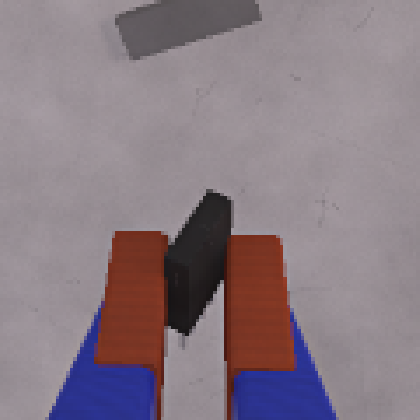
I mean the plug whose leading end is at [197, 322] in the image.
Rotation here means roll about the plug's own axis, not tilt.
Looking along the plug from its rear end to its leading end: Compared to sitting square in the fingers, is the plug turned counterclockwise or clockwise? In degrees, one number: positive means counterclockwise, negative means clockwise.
-27

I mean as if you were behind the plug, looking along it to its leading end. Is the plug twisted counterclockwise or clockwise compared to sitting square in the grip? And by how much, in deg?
clockwise, 27 degrees

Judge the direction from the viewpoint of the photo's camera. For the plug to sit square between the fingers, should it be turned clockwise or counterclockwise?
counterclockwise
